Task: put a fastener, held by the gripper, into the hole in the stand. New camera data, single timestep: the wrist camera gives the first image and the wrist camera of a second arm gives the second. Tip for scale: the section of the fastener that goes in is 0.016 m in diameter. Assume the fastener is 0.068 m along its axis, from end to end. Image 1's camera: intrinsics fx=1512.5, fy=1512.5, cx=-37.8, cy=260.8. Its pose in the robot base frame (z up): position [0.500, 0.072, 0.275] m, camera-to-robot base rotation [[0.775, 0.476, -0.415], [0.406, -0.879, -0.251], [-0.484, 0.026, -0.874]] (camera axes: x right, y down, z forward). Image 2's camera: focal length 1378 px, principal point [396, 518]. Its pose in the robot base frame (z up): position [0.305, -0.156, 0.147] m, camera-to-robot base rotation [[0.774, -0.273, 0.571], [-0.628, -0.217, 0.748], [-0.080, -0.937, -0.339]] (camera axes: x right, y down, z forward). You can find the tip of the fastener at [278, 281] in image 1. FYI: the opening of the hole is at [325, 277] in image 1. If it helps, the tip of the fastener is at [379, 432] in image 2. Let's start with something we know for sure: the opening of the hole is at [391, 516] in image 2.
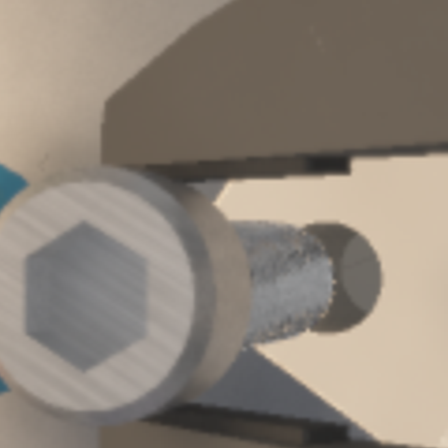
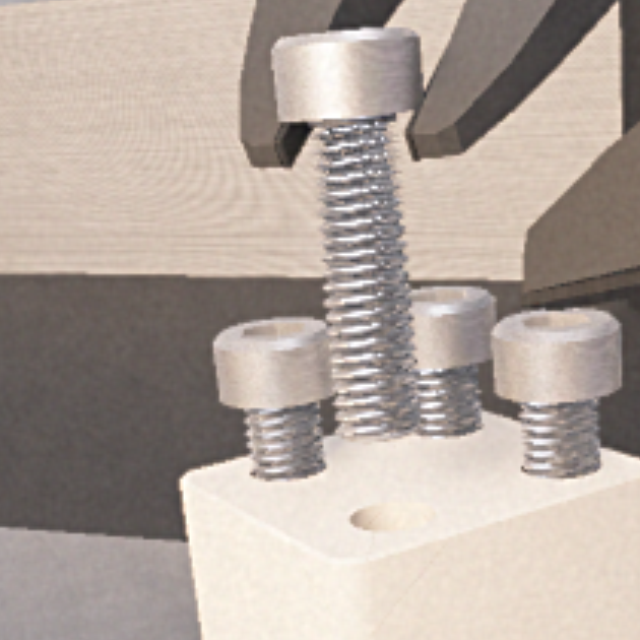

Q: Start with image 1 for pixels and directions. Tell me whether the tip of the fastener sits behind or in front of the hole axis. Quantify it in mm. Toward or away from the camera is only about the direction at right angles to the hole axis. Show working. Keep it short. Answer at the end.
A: Image 1: tip at [278, 281], hole at [325, 277]
Image 2: tip at [379, 432], hole at [391, 516]
Let g be the gap along the axis, d the offset away from image 1's camera, and s the offset downward in image 1
s ≈ -0.4 mm
In image 1 it looks 6.1 mm out along the axis: 0.27 g + 0.96 d = 6.1
In image 2 it looks 15.3 mm out along the axis: 0.94 g - 0.32 d - 0.1 s = 15.3
Solving: g = 16.8 mm, d = 1.6 mm
So: 1.6 mm behind

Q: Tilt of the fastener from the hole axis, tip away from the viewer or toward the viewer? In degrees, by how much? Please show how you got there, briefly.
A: Tip at [278, 281]
50 mm back along its center line: [150, 291]
If it were straight, that would be at [135, 298]
The difference has a component of 16.3 px toward the viewer
At about 8.87 px/mm, that's 16.3 / 8.87 = 1.8 mm
Its back end leans asin(1.8 / 50) = 2° that way, so its tip points away from the viewer
So: 2° away

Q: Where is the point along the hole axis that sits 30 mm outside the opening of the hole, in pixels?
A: [260, 286]

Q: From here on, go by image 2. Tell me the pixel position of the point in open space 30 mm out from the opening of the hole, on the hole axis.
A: [378, 358]

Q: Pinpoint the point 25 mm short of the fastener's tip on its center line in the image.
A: [367, 294]

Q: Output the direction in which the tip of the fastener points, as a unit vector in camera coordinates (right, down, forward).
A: [0.08, 0.95, 0.30]

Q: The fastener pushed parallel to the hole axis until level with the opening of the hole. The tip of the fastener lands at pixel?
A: [387, 519]

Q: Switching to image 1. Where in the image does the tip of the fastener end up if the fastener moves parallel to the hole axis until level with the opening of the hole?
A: [313, 276]

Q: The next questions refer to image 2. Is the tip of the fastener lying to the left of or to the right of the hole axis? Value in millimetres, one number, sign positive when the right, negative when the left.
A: -0.9
